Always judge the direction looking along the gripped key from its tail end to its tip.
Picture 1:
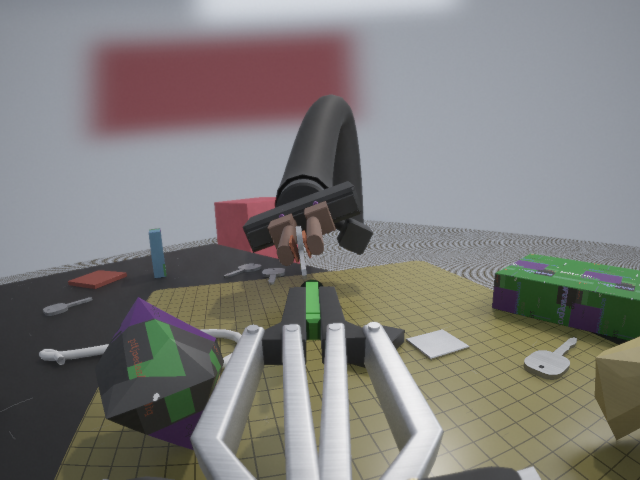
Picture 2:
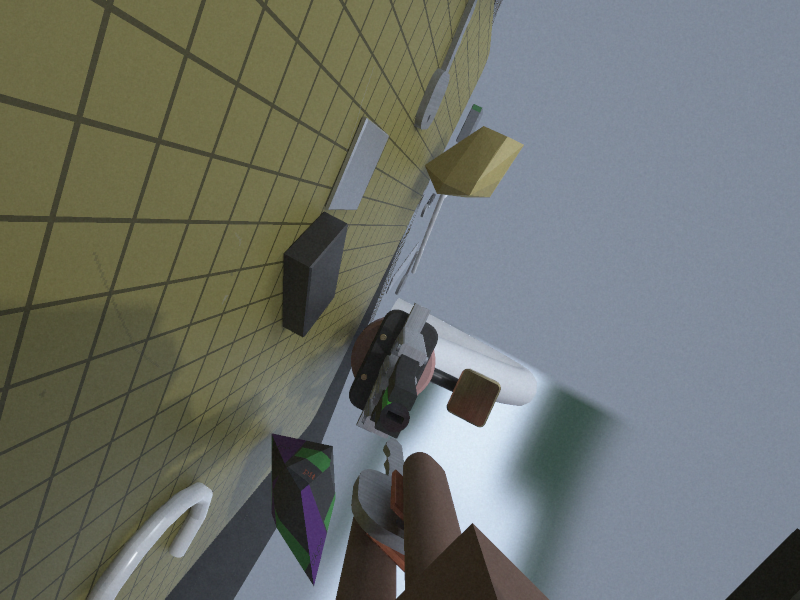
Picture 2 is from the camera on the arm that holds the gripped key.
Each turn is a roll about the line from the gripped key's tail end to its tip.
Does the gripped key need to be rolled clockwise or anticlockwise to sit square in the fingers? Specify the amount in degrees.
14° clockwise
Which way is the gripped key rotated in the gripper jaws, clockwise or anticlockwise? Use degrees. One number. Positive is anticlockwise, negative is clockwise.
14
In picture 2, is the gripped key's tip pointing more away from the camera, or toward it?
away
